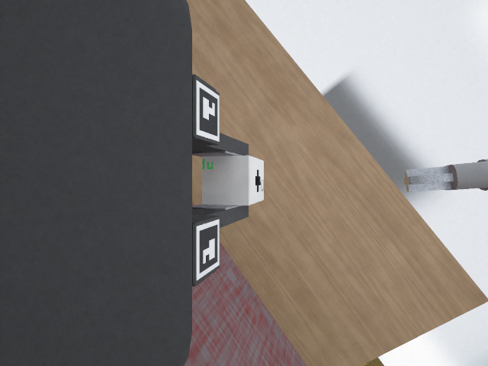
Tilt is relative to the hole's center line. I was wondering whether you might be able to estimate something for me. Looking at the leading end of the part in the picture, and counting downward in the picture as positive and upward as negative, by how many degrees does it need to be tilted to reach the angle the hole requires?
-5.2°
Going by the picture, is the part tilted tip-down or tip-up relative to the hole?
tip-down
